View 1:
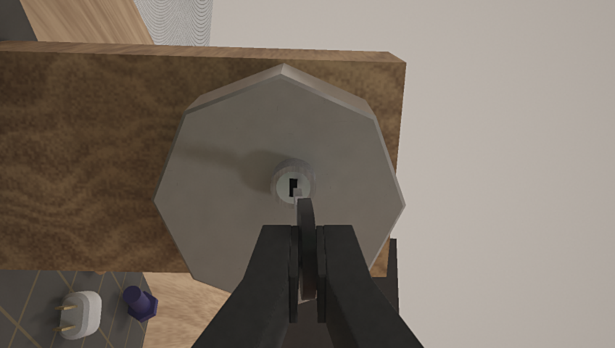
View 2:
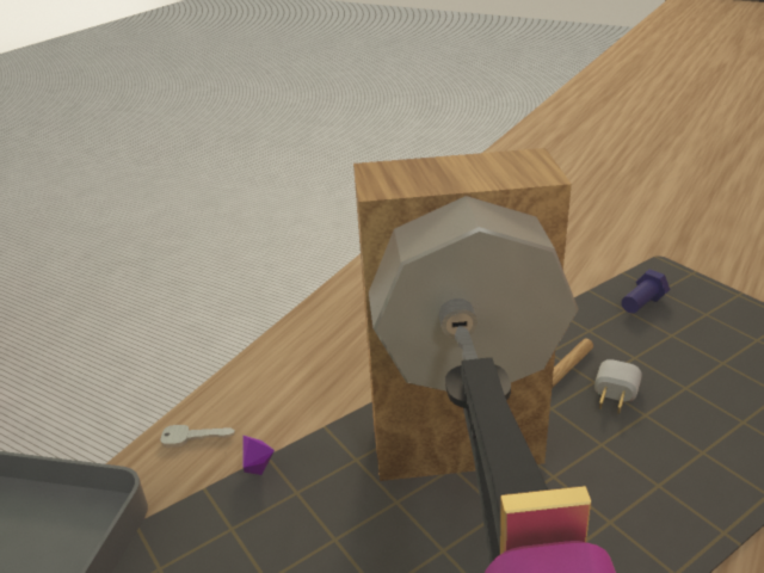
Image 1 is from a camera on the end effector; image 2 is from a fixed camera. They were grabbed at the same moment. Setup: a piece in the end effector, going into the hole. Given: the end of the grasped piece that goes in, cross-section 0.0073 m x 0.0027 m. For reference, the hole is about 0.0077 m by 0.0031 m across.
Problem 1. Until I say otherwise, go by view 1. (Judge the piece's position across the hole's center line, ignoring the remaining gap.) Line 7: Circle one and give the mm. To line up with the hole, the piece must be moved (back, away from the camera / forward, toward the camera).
Back, away from the camera, 1 mm
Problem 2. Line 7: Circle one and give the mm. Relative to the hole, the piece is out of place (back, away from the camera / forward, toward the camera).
Forward, toward the camera, 1 mm
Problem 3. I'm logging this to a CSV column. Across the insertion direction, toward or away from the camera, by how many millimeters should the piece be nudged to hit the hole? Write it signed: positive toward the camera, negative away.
-1
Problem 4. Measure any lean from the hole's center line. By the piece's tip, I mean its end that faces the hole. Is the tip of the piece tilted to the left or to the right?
The tip is tilted to the left.
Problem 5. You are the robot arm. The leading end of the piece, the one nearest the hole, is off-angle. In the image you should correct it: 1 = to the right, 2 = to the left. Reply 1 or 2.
1
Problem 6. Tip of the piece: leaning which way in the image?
Left
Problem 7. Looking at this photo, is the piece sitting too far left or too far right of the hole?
It's sitting too far right.
